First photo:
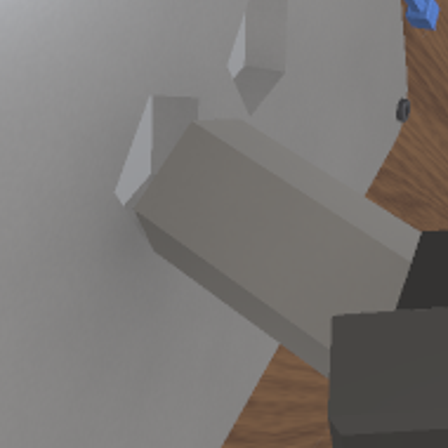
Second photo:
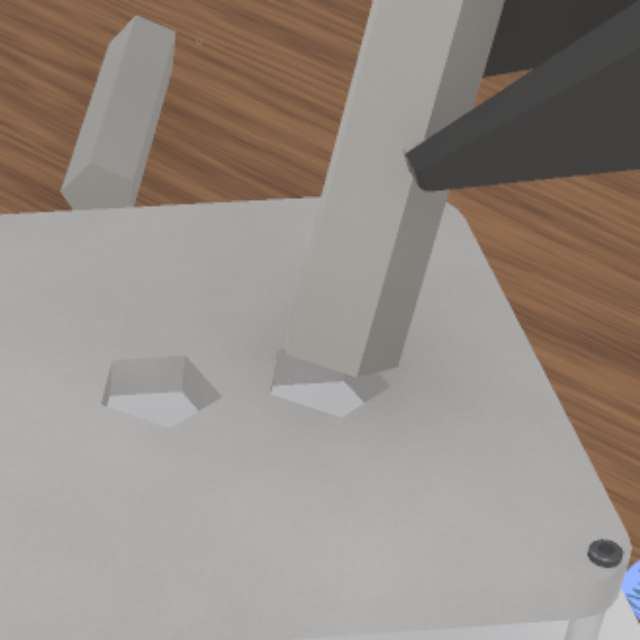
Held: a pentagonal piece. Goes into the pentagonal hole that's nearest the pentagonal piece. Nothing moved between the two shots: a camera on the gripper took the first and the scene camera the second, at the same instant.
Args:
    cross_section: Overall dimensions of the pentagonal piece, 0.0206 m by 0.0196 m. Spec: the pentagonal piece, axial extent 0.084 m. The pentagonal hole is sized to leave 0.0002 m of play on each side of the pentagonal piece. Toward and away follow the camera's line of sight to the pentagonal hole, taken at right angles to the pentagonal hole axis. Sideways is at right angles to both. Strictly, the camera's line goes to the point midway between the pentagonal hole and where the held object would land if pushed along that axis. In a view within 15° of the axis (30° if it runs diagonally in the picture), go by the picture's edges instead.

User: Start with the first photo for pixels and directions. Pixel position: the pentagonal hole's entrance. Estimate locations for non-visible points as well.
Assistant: (163, 162)
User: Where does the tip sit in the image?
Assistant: (188, 178)
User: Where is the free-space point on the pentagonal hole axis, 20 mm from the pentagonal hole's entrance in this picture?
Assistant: (294, 189)
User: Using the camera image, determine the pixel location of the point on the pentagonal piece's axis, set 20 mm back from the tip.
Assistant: (307, 258)
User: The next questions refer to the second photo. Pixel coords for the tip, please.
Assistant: (335, 353)
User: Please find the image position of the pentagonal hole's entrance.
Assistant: (325, 378)
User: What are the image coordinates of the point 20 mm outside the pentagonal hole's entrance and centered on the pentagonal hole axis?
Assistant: (341, 282)
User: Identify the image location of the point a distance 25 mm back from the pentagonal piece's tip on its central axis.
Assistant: (374, 214)
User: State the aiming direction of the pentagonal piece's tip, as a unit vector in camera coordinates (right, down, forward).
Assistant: [-0.17, 0.88, 0.44]
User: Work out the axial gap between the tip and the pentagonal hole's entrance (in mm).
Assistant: 4.7
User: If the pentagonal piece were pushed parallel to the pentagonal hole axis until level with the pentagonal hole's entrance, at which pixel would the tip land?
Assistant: (332, 375)
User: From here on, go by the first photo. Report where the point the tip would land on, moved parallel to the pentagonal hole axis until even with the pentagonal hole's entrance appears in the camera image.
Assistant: (159, 172)
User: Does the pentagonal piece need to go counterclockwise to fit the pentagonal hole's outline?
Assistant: No
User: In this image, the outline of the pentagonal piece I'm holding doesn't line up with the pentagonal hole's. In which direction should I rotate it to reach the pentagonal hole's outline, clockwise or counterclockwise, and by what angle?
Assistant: Clockwise, 2°.
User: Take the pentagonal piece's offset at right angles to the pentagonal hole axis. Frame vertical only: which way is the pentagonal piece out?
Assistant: Toward the bottom
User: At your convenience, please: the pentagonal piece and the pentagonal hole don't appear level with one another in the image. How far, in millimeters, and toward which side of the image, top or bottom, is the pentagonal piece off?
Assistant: Toward the bottom, 1.4 mm
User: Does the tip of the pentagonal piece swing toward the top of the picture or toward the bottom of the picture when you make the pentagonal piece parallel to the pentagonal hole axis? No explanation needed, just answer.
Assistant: down
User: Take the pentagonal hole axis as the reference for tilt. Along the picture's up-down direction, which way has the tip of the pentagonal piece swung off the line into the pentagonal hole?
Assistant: Upward
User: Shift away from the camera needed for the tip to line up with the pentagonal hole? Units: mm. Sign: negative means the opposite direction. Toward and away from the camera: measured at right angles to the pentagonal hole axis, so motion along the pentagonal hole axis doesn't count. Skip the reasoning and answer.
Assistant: +0.4
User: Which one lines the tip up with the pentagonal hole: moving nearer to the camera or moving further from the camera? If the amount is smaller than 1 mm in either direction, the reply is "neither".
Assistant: neither
